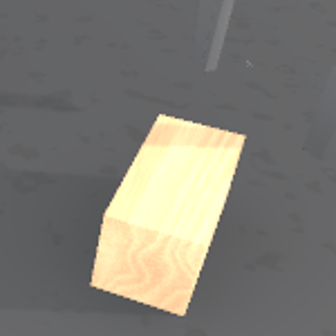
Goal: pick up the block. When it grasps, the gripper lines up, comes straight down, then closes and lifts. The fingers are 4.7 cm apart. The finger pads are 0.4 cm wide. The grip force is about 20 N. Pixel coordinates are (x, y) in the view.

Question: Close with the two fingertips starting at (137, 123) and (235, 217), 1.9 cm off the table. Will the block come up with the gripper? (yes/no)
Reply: yes
